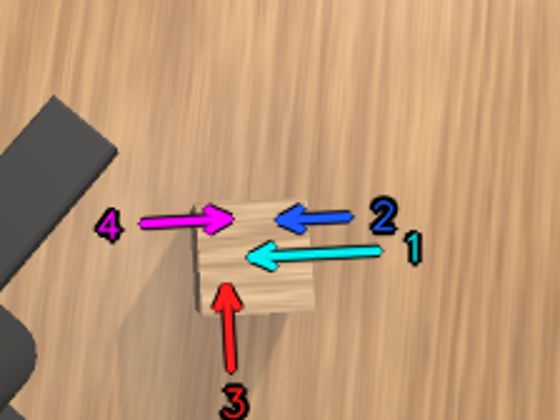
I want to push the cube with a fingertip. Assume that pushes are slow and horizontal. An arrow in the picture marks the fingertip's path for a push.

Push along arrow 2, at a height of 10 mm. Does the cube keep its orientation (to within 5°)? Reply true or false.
false
